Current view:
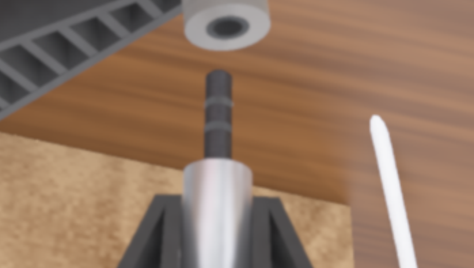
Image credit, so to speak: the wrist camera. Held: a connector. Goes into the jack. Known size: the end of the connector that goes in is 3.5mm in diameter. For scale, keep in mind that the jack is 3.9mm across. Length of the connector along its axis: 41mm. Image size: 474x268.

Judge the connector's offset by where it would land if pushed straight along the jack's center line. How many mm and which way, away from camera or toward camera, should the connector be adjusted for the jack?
4.0 mm toward the camera.

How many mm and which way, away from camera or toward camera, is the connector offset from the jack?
4.0 mm away from the camera.

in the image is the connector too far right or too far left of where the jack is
too far left

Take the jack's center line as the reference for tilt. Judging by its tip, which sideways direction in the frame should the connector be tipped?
Left

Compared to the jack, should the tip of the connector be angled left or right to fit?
Left.
